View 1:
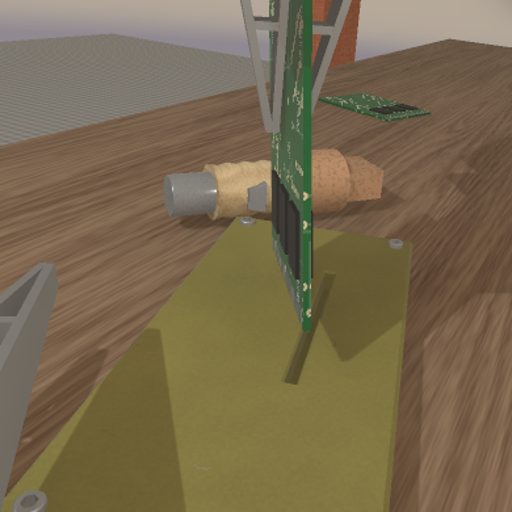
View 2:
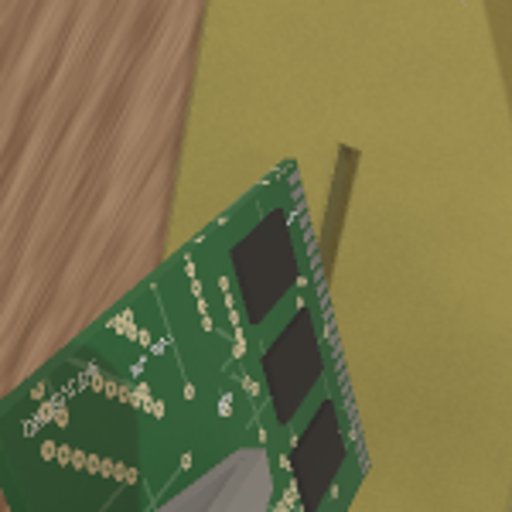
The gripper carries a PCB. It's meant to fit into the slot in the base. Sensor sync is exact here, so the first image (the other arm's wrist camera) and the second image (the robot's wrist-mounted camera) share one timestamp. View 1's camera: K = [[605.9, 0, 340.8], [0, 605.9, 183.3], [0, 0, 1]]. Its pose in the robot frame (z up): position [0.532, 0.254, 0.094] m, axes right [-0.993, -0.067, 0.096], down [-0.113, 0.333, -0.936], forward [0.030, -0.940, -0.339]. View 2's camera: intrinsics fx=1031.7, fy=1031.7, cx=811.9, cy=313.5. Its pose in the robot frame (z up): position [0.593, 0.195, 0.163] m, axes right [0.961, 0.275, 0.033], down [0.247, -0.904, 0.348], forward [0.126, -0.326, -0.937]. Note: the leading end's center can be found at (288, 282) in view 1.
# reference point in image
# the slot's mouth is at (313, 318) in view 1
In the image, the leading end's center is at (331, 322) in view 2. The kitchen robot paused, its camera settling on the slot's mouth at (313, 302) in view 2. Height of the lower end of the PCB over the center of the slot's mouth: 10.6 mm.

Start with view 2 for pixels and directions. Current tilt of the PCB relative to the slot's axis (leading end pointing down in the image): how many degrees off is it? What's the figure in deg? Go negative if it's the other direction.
-6.1
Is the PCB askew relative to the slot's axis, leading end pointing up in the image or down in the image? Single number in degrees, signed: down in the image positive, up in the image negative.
-6.1
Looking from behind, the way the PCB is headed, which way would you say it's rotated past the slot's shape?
Counterclockwise.
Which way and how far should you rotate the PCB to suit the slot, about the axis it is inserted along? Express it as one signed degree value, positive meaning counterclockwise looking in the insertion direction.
-21.7°
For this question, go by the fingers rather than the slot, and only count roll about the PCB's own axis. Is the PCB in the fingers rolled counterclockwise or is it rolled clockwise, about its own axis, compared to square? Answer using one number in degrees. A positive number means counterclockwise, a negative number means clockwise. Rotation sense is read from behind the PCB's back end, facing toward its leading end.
1.3
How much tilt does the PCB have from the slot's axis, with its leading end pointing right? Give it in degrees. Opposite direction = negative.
-3.3
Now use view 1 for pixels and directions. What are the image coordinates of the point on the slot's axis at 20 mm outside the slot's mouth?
(319, 245)
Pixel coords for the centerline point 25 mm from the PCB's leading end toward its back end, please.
(287, 181)
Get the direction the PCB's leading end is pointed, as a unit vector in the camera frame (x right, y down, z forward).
[-0.02, 0.97, 0.25]
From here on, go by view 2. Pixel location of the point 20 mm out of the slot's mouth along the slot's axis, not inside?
(251, 352)
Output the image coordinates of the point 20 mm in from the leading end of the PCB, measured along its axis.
(279, 394)
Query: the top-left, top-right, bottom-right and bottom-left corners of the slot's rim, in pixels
(338, 146), (357, 152), (291, 443), (273, 438)
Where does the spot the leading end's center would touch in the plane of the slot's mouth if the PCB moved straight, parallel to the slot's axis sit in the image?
(359, 298)
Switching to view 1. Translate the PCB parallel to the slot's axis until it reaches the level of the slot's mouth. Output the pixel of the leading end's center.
(285, 320)
